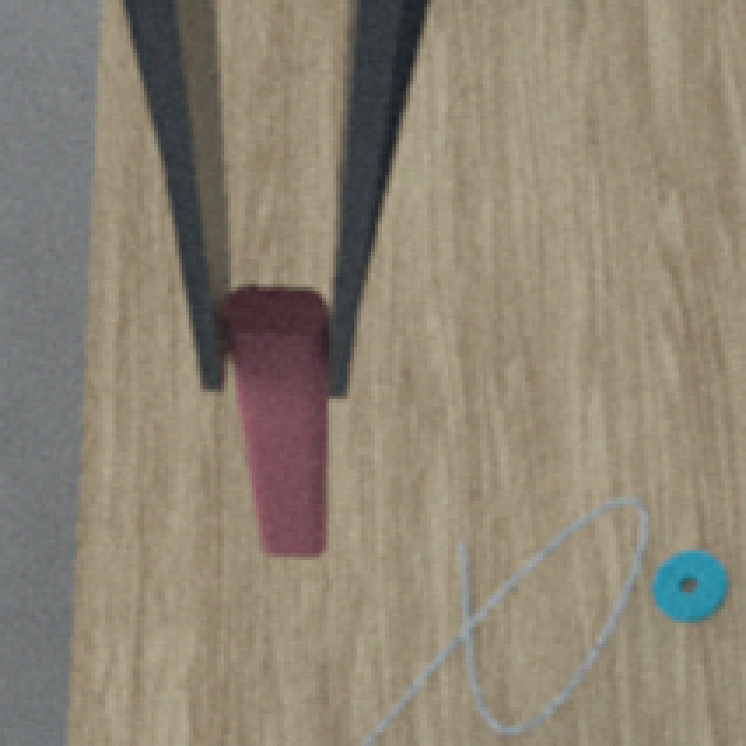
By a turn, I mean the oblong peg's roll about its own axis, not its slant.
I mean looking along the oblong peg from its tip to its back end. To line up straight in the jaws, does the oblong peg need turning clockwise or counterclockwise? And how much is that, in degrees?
clockwise, 1°
